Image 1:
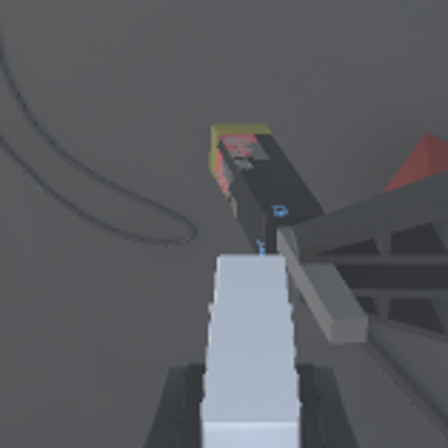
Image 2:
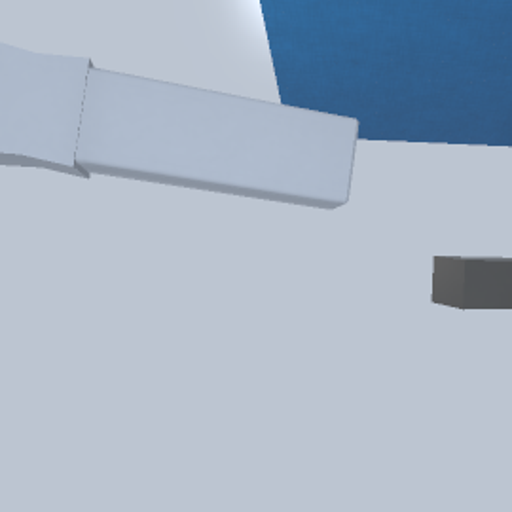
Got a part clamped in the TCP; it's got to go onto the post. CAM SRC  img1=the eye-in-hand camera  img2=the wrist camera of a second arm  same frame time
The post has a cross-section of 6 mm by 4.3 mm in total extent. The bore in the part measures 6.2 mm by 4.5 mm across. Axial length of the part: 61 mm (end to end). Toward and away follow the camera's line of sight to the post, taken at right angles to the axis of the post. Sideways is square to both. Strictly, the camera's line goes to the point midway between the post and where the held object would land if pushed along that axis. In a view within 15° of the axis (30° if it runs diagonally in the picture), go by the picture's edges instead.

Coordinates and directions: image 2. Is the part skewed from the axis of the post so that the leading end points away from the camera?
no
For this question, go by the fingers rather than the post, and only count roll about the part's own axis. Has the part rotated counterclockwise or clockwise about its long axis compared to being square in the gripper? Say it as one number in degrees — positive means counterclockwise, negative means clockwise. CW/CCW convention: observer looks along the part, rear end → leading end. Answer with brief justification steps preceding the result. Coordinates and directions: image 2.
Across its leading end, its midline runs from [340, 207] to [351, 126]
Square in the fingers, that would run from [340, 207] to [351, 126]
So it's rolled about 0°
So: 0
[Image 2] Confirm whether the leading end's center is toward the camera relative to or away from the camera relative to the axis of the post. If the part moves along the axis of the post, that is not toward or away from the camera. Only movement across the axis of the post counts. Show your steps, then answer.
Image 2: leading end at [345, 167], post at [447, 281]
Image 1: leading end at [251, 282], post at [349, 330]
Let g be the gap along the axis, d the offset away from image 2's camera, and s the offset downward in image 2
s ≈ -10.5 mm
In image 2 it looks 10.7 mm out along the axis: 0.88 g + 0.47 d + 0.04 s = 10.7
In image 1 it looks -8.9 mm across the axis (right is positive): -0.84 d - 0.54 s = -8.9
Solving: g = 3.4 mm, d = 17.3 mm
So: away
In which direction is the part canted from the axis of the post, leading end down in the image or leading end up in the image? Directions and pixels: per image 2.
down
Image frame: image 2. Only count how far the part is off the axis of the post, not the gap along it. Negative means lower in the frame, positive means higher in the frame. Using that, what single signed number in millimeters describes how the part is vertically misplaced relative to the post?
+10.5 mm
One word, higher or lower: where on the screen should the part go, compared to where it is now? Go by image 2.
lower
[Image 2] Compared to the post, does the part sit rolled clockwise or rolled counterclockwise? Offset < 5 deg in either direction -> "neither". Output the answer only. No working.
neither
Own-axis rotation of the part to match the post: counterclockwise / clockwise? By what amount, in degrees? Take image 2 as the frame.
clockwise, 3 deg
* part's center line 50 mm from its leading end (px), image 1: [251, 417]
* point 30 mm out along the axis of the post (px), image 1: [407, 427]
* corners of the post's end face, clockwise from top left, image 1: [332, 319], [368, 318], [365, 342], [330, 343]
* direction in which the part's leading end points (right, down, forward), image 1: [0.00, -0.20, 0.98]
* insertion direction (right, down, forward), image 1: [-0.20, -0.31, 0.93]
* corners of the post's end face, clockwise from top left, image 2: [433, 255], [465, 259], [462, 309], [431, 302]
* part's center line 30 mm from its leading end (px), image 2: [17, 110]
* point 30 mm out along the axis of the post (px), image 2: [64, 280]
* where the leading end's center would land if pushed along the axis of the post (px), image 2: [375, 169]
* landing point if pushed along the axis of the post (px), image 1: [246, 273]
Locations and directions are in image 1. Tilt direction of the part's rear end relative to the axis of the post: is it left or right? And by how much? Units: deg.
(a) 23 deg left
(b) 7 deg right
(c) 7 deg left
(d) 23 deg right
c
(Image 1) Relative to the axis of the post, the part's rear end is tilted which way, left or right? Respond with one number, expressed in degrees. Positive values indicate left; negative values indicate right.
7
